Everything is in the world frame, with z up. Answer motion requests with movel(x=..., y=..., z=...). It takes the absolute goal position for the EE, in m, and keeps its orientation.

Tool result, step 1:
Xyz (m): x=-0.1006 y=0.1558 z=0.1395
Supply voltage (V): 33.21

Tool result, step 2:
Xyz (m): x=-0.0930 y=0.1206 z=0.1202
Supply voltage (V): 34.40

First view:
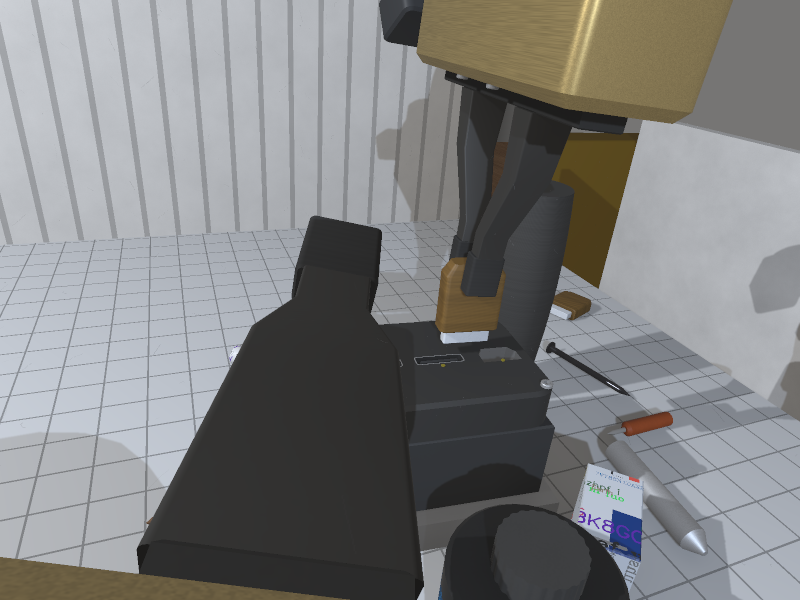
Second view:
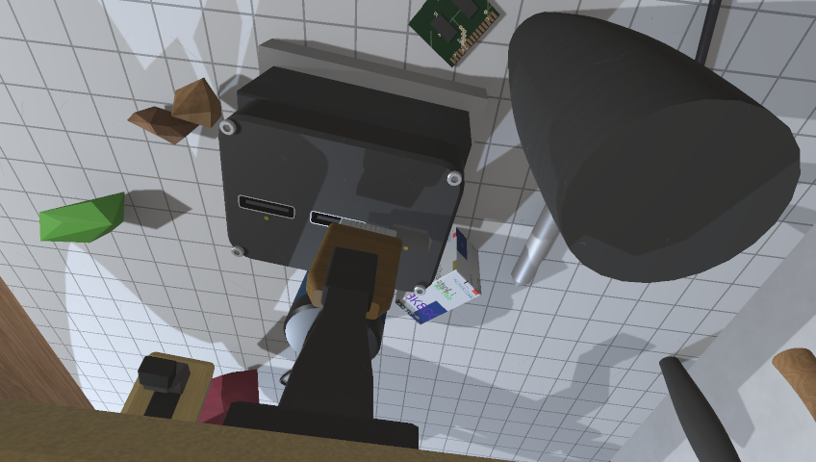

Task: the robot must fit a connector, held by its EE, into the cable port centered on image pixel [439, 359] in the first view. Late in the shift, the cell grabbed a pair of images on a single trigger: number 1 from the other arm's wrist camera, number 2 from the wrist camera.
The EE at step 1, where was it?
x=-0.1006 y=0.1558 z=0.1395
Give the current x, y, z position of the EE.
x=-0.0930 y=0.1206 z=0.1202
